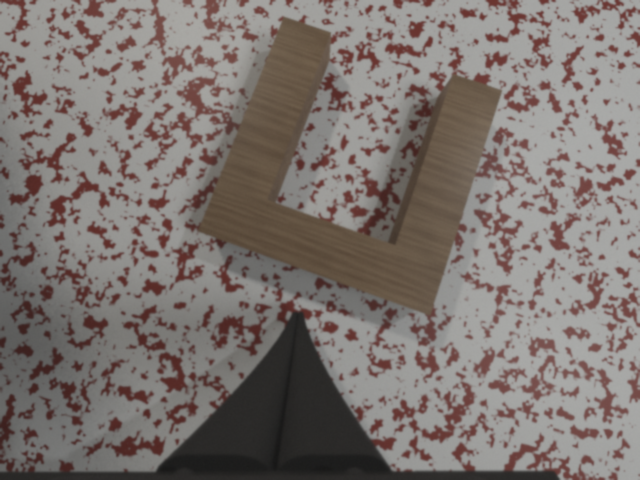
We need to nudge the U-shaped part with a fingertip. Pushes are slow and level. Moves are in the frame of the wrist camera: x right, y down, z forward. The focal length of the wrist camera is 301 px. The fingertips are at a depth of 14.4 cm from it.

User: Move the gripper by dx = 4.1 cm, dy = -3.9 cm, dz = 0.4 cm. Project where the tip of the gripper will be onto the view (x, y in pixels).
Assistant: (381, 238)

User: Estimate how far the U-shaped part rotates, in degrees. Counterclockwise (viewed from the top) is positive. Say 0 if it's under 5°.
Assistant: 18

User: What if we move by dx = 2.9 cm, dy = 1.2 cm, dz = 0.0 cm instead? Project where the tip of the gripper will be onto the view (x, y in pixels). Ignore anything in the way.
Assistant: (358, 343)
